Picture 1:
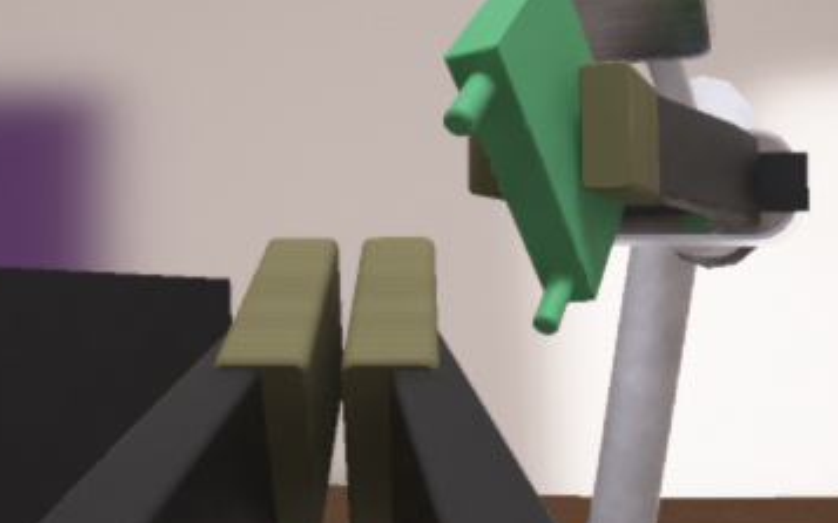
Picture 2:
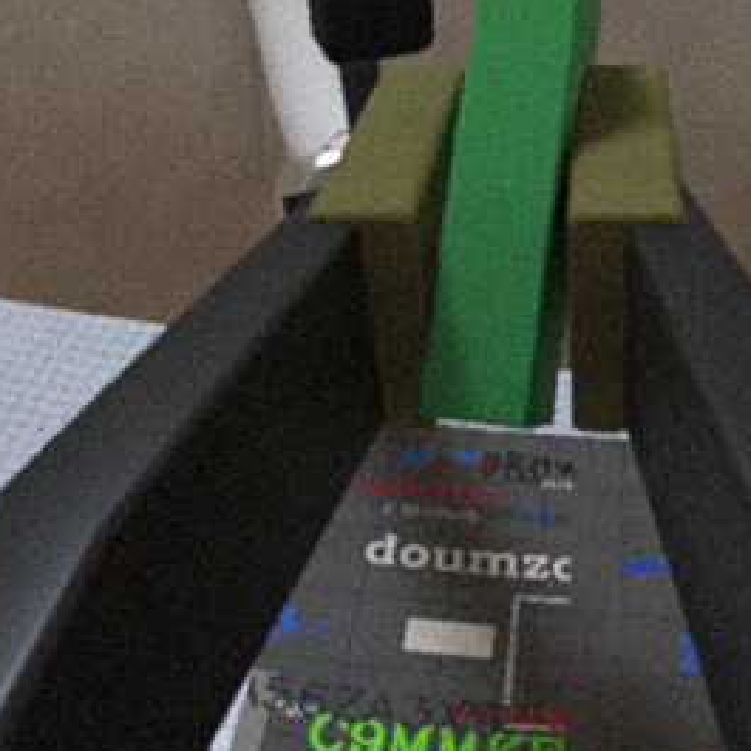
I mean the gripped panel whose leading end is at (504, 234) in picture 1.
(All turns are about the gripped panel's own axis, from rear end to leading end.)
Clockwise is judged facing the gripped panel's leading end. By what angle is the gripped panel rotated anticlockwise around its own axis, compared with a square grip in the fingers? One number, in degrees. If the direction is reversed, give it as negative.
6
